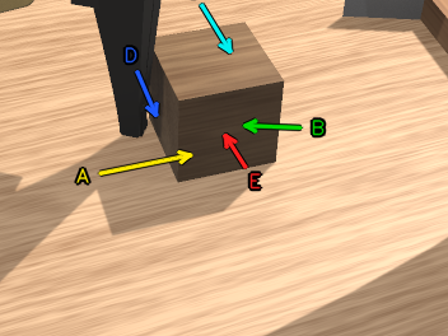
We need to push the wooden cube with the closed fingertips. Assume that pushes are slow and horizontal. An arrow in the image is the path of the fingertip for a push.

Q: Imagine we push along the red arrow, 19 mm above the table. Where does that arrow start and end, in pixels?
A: From (245, 166) to (225, 135)

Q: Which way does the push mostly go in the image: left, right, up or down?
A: up

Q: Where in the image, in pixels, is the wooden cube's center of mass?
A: (212, 100)

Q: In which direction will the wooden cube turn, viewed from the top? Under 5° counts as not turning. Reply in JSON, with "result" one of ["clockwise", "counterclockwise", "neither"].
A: {"result": "neither"}
